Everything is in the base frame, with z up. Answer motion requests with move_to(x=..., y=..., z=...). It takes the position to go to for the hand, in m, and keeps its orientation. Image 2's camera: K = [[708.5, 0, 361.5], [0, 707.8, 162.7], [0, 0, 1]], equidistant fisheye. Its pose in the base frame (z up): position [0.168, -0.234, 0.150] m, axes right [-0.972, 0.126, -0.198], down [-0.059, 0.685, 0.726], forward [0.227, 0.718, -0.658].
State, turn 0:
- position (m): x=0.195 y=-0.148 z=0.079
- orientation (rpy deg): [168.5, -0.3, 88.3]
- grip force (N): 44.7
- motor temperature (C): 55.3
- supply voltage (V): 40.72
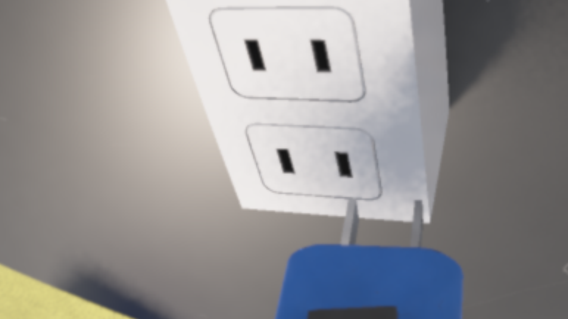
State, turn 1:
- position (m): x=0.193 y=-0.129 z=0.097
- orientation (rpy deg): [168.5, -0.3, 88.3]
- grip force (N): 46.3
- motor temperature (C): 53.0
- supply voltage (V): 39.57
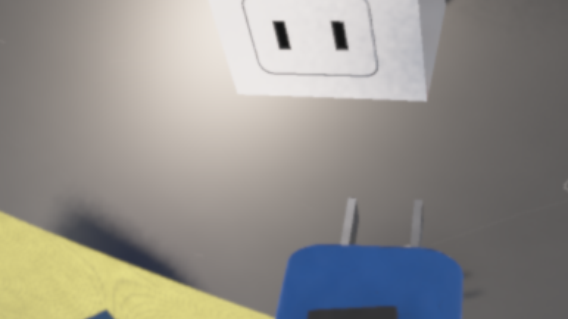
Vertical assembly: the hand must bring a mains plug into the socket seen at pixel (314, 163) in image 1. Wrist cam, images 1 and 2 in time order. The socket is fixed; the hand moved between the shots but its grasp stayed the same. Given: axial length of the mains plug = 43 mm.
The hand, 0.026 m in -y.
move_to(x=0.193, y=-0.155, z=0.097)
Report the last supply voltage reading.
39.57 V
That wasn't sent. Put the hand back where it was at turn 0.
move_to(x=0.195, y=-0.148, z=0.079)
